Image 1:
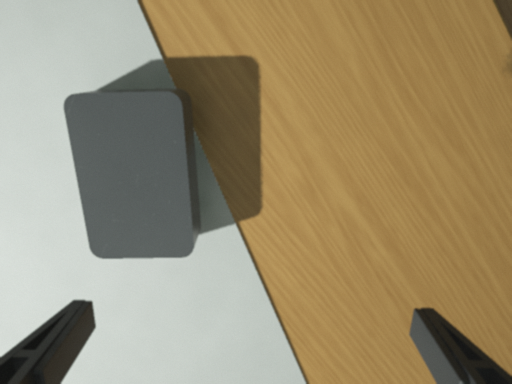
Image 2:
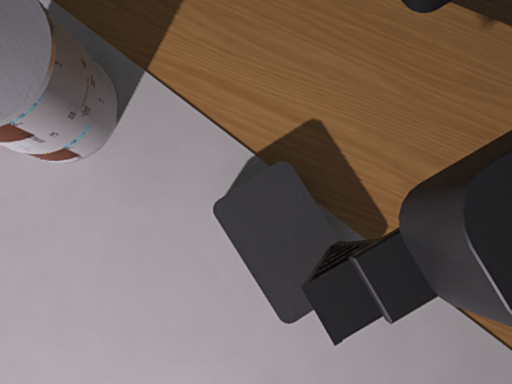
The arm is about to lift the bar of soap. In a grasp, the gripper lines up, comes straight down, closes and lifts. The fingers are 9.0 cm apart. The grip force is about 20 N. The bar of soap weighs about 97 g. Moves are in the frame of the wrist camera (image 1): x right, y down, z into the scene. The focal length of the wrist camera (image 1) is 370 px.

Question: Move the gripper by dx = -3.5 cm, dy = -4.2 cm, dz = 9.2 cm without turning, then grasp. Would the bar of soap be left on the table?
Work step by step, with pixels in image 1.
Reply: Open fingertips: [103, 177] and [272, 181]
Their height above the table: 1.3 cm
Way in: a finger hits the bar of soap at [92, 176].
Answer: Yes.

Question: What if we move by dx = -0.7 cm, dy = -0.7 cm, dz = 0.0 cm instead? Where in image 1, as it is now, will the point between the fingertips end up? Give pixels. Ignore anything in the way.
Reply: [229, 291]

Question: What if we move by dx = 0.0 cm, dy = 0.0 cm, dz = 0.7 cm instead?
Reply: [251, 309]

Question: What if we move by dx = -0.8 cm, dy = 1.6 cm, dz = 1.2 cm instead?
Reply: [227, 352]

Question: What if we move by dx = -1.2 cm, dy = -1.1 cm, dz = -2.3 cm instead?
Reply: [197, 301]
